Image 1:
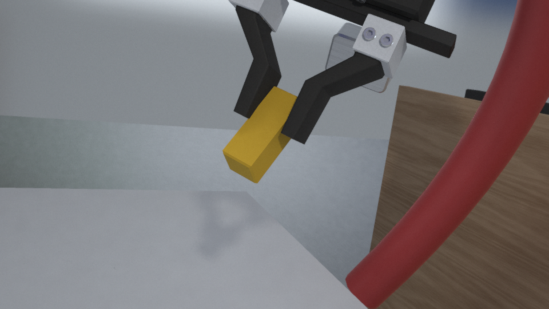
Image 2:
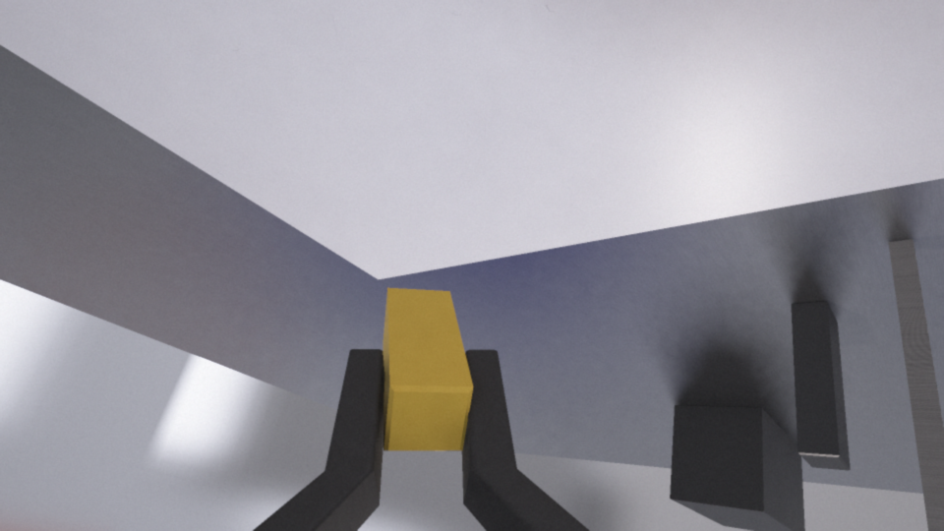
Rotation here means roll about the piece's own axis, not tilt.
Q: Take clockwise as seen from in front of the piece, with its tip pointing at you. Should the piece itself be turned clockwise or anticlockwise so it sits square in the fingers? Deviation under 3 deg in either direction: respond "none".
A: clockwise
